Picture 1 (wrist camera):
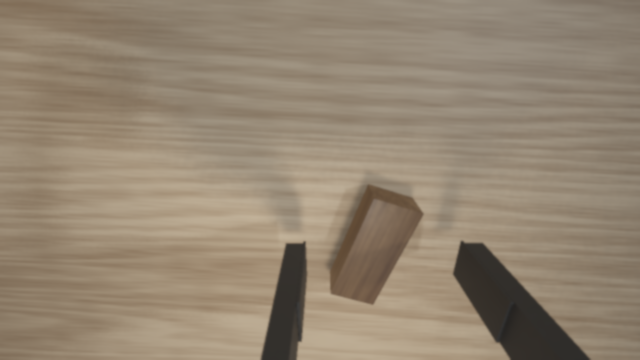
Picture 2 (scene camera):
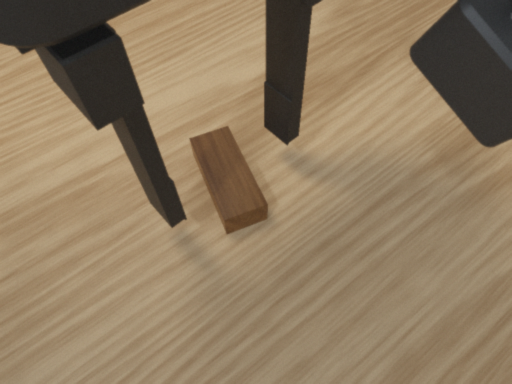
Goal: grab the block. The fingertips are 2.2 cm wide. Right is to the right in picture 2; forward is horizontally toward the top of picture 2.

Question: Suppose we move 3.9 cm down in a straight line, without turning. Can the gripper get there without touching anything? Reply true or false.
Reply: false
